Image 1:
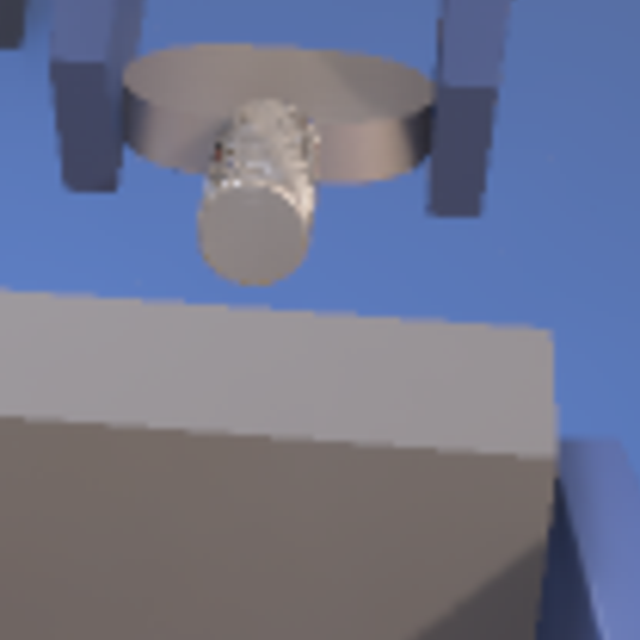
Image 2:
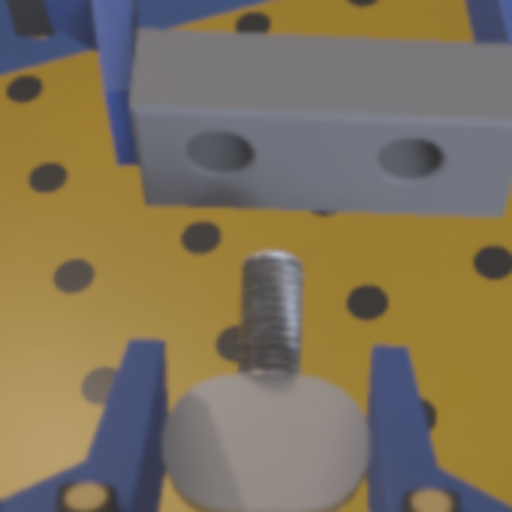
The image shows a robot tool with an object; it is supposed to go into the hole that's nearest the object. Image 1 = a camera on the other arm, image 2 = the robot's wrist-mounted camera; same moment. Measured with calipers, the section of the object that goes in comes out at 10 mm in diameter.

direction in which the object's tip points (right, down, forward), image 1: [-0.10, 0.46, -0.88]
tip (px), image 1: (252, 235)
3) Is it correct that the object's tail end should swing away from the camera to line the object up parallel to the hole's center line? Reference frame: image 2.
no
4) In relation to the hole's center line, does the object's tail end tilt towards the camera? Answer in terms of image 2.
no
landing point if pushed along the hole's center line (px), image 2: (276, 145)
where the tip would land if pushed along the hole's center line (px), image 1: (226, 388)
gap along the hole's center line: 24.2 mm
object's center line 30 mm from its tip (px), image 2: (267, 444)
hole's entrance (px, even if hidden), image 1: (349, 429)
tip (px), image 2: (272, 265)
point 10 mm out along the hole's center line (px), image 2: (216, 202)
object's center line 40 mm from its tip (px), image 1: (284, 80)
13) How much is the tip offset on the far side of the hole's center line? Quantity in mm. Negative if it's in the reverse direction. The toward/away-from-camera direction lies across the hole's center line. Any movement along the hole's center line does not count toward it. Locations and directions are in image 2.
-3.4
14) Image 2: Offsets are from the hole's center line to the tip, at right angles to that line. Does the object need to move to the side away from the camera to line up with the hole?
Yes
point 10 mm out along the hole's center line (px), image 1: (355, 361)
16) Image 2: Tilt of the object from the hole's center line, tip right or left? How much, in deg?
0°
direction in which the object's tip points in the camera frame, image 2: [0.00, -0.92, 0.40]
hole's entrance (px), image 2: (219, 155)
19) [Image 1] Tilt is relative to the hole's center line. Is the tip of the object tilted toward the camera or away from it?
toward
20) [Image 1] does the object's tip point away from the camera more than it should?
no
